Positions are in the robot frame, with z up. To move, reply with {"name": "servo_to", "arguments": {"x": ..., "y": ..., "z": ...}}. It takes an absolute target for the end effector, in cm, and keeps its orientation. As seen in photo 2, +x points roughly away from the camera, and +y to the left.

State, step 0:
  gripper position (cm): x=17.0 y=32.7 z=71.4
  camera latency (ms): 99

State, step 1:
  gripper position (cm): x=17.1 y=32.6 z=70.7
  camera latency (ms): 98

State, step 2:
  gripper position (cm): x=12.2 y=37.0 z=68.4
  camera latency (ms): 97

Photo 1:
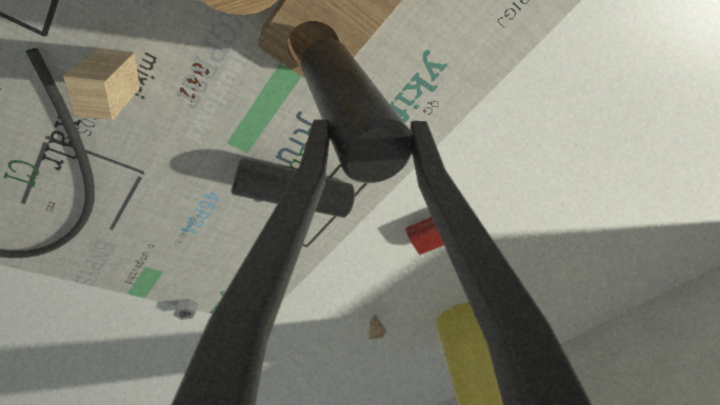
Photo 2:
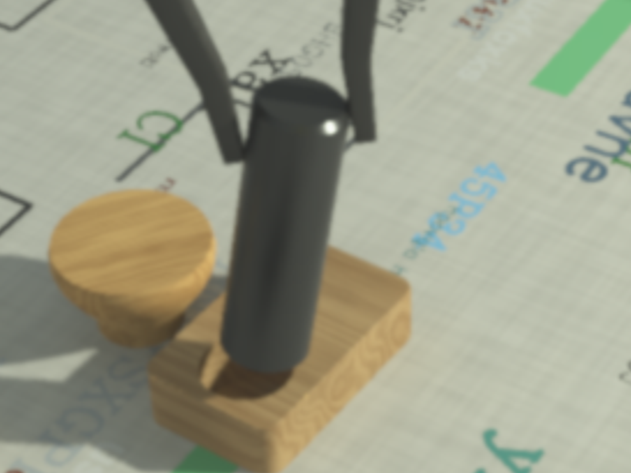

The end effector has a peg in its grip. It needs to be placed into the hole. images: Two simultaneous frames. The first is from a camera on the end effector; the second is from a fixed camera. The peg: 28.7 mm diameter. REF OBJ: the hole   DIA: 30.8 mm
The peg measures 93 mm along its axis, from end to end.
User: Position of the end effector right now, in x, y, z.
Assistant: x=12.2 y=37.0 z=68.4
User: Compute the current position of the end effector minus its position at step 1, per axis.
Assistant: x=-4.9 y=4.4 z=-2.3
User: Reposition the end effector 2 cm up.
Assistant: {"name": "servo_to", "arguments": {"x": 12.2, "y": 37.0, "z": 70.4}}
